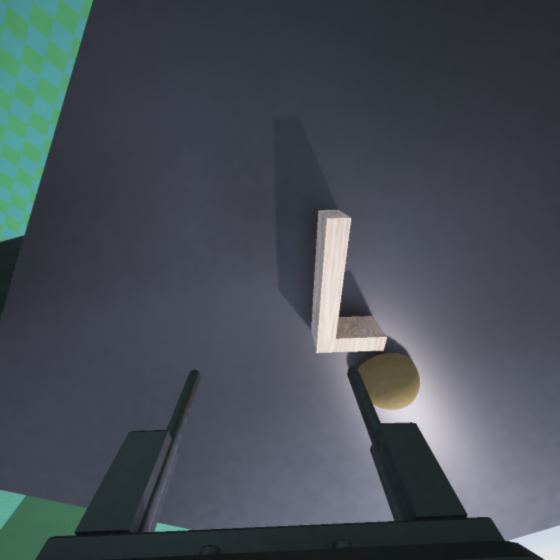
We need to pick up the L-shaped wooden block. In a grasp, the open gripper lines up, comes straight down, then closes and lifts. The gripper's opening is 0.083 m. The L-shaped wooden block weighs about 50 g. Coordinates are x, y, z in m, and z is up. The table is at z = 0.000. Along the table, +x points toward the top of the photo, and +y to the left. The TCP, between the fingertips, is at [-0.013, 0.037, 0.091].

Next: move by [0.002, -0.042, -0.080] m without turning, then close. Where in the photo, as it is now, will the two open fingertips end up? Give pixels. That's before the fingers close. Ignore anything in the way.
[274, 295] and [366, 294]

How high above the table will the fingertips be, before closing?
0.011 m

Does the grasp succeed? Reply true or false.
true
